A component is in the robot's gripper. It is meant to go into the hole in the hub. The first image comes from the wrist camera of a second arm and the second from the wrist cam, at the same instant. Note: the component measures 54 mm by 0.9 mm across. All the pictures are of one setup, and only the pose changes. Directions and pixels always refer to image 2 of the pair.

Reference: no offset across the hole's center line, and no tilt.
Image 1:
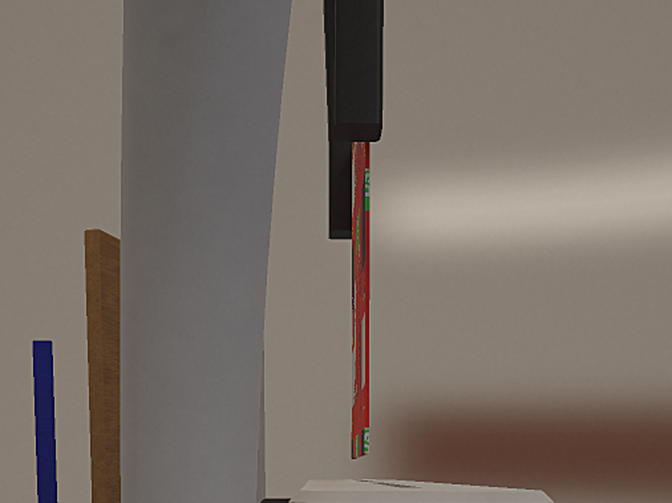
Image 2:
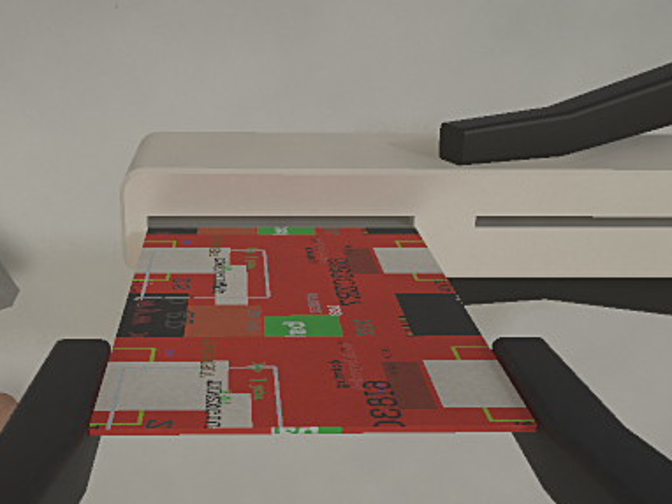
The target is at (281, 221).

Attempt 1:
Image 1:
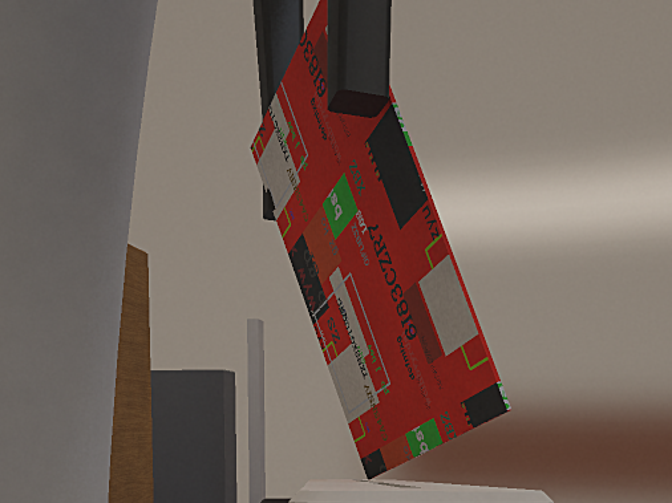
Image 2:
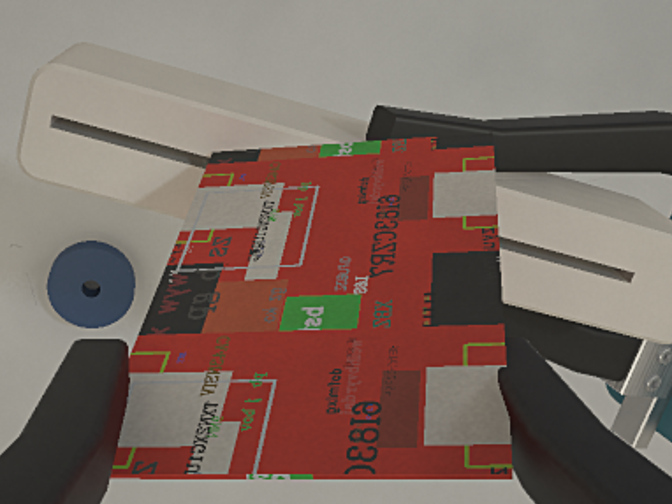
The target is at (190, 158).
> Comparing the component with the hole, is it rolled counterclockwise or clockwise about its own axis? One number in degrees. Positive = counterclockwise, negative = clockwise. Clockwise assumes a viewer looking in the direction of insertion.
24
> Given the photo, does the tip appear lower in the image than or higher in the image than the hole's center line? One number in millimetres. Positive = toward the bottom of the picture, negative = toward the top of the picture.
-3.8
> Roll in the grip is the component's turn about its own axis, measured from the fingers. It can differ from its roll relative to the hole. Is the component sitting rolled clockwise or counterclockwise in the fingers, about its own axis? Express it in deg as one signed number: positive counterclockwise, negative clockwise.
10
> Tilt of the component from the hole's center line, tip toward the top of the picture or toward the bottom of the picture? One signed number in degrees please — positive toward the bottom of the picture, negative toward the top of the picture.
-17
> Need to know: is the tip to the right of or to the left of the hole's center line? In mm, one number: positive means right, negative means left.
30.7
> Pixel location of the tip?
(348, 144)
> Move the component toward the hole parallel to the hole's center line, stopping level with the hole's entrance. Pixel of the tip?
(345, 138)
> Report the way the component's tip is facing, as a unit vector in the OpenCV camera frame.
[0.14, -0.61, 0.78]

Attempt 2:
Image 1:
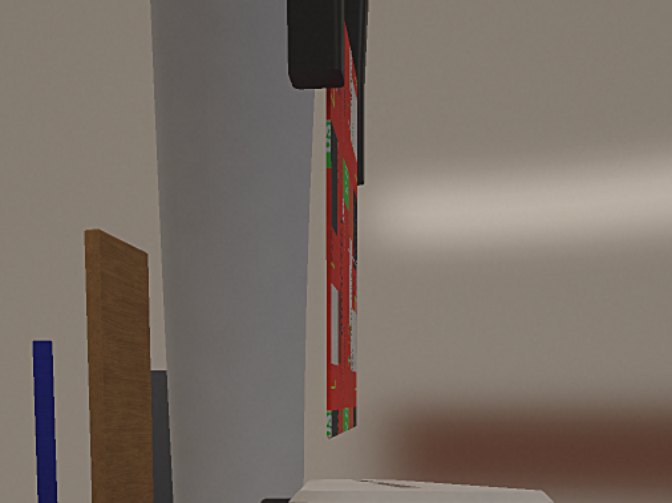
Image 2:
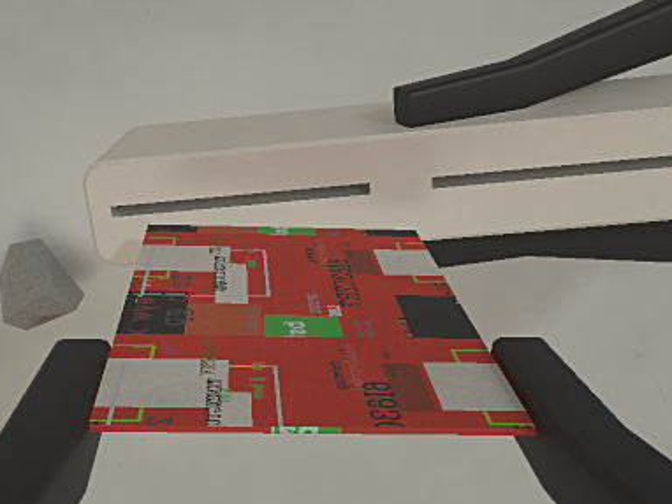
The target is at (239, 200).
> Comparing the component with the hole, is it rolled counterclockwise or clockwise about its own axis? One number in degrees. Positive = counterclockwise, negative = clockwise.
-8
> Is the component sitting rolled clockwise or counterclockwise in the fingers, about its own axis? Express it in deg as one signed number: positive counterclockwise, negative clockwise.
-1
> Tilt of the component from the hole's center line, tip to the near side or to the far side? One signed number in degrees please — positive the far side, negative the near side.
2
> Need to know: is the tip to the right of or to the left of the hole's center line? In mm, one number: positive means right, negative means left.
10.4
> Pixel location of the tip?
(282, 229)
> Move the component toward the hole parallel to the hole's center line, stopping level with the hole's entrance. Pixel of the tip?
(285, 214)
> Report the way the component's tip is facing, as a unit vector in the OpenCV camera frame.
[-0.05, -0.36, 0.93]

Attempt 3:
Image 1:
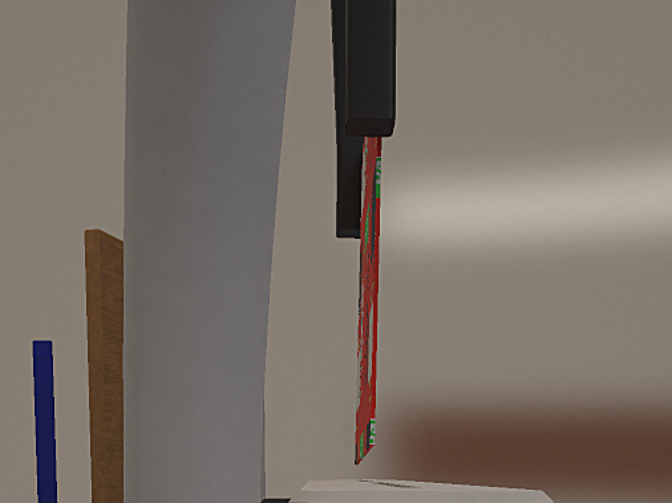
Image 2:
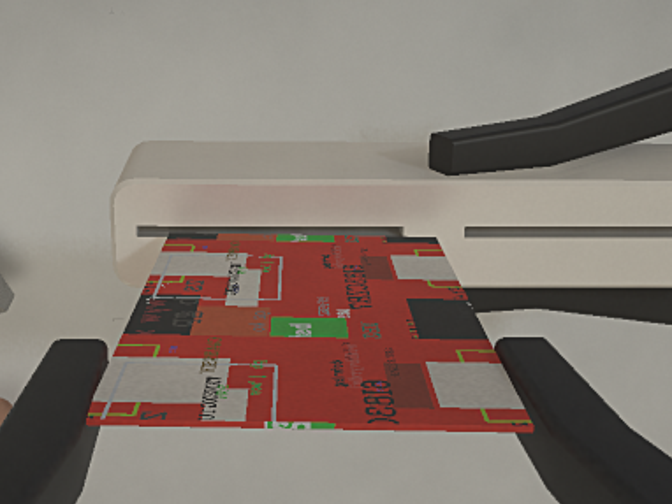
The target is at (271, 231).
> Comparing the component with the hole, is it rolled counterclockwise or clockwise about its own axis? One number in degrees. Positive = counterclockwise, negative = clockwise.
0
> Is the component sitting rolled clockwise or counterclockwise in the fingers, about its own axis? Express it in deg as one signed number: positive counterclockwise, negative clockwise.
0
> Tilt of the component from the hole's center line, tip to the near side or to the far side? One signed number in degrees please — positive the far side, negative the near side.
2
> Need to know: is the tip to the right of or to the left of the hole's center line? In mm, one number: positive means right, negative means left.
6.2
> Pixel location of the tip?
(302, 236)
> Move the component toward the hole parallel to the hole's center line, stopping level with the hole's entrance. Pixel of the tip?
(300, 229)
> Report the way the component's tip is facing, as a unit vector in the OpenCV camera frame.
[0.01, -0.34, 0.94]
